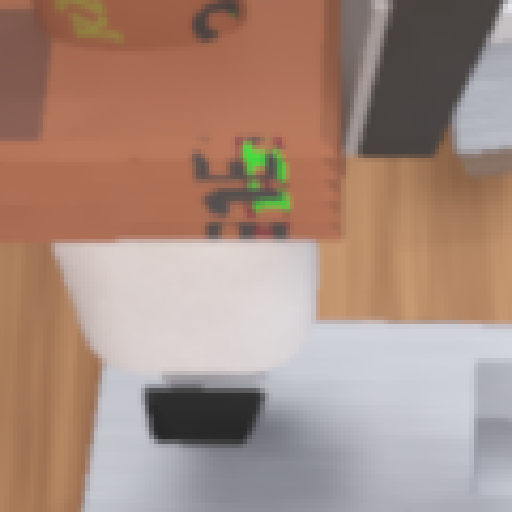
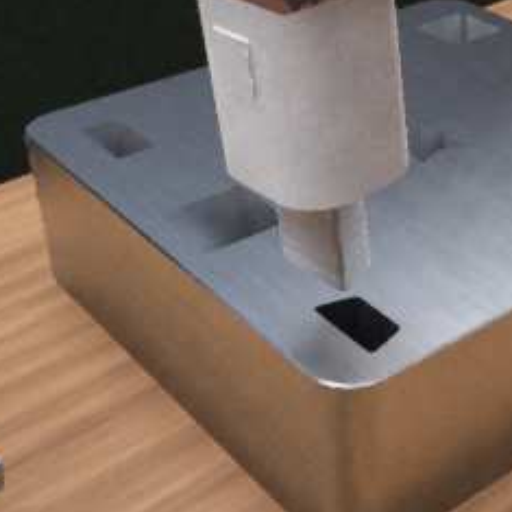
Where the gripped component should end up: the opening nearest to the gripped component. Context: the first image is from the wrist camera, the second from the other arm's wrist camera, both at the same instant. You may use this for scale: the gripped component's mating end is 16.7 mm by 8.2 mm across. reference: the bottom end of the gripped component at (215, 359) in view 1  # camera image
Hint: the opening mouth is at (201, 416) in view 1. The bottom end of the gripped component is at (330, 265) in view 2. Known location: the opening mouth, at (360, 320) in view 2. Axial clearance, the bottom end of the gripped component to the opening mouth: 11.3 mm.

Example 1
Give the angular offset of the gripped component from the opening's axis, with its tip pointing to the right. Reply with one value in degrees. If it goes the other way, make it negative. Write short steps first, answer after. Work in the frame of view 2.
Tip at (330, 265)
30 mm back along its center line: (309, 105)
If it were straight, that would be at (321, 106)
The difference has a component of 11.4 px to the left
At about 6.4 px/mm, that's 11.4 / 6.4 = 1.8 mm
Its tail end leans asin(1.8 / 30) = 3° that way, so its tip points to the right
So: +3

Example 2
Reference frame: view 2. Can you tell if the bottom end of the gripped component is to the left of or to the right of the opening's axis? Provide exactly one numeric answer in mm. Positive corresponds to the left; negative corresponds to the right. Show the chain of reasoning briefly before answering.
Tip at (330, 265), opening at (360, 320)
Gap along the axis ≈ 11.3 mm
Pushed straight in, it lands at (334, 319)
Its miss has a component of 25.9 px to the left
Scale that way ≈ 5.76 px/mm
Offset = 25.9 / 5.76 = 4.5 mm
So: +4.5

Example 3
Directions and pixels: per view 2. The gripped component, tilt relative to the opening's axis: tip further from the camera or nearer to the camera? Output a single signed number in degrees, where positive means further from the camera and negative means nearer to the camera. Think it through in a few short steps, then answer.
Tip at (330, 265)
30 mm back along its center line: (309, 105)
If it were straight, that would be at (321, 106)
The difference has a component of 1.2 px further from the camera
At about 2.75 px/mm, that's 1.2 / 2.75 = 0.4 mm
Its tail end leans asin(0.4 / 30) = 1° that way, so its tip points nearer to the camera
So: -1

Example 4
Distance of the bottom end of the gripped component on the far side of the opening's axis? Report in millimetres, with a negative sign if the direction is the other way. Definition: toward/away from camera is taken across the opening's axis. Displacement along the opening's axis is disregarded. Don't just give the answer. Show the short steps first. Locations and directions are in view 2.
View 2: tip at (330, 265), opening at (360, 320)
View 1: tip at (215, 359), opening at (201, 416)
Let g be the gap along the axis, d the offset away from view 2's camera, and s the offset to the right in view 2
s ≈ -4.5 mm
In view 2 it looks 9.7 mm out along the axis: 0.81 g + 0.59 d + 0.01 s = 9.7
In view 1 it looks 6.1 mm out along the axis: 0.42 g - 0.78 d - 0.46 s = 6.1
Solving: g = 11.3 mm, d = 0.9 mm
So: +0.9
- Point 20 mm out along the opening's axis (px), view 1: (176, 352)
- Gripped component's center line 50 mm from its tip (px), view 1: (168, 139)
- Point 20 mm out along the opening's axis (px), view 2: (355, 223)
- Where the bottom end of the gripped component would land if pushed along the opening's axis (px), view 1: (227, 395)

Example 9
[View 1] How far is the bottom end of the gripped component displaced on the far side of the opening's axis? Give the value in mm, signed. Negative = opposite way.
+1.6

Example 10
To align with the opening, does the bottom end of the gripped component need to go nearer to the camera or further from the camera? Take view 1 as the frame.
Nearer
